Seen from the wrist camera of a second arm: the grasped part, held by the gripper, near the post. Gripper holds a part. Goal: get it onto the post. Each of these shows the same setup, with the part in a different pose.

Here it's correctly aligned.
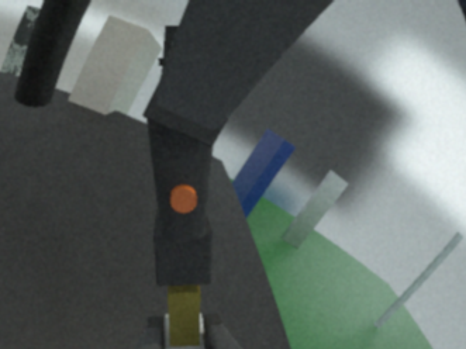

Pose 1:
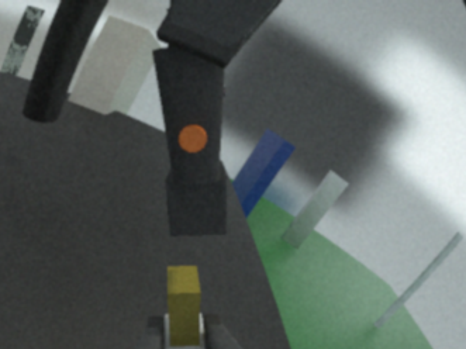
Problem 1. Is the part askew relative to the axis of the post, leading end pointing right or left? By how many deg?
right, 2 degrees
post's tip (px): [182, 278]

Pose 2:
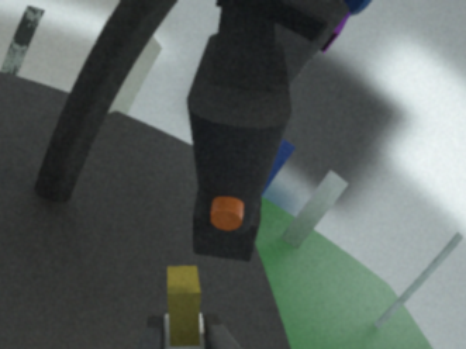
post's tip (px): [182, 278]

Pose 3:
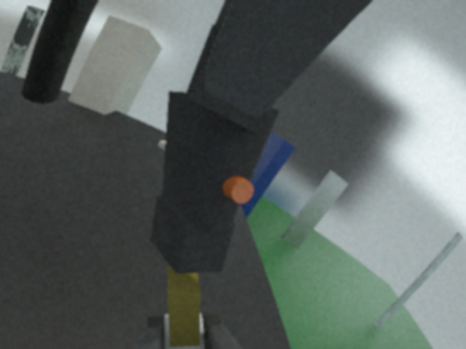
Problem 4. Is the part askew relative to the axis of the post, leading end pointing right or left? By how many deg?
left, 11 degrees
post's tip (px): [182, 278]

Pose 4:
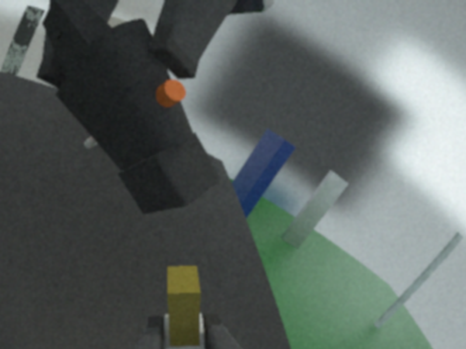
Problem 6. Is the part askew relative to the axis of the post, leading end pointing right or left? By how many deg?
right, 28 degrees
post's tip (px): [182, 278]

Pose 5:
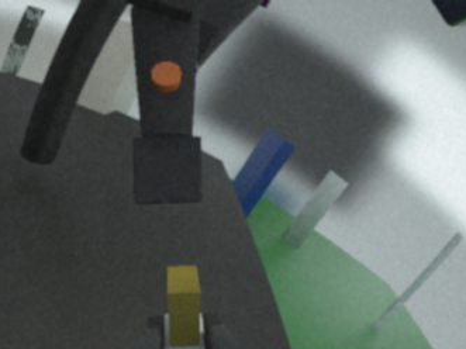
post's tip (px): [182, 278]

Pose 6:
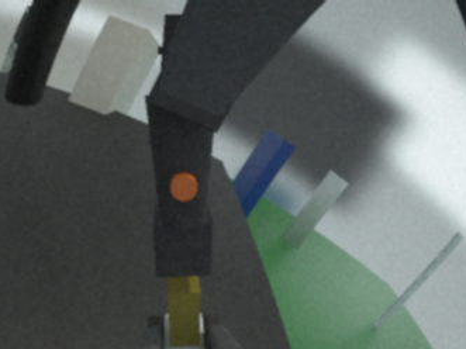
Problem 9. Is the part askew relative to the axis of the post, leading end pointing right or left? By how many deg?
0 degrees
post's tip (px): [182, 278]

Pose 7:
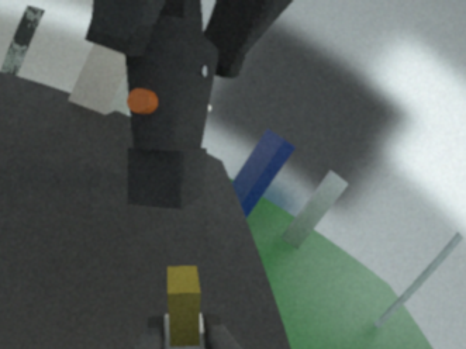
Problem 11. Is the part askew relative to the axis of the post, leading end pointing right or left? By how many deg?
left, 4 degrees
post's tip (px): [182, 278]
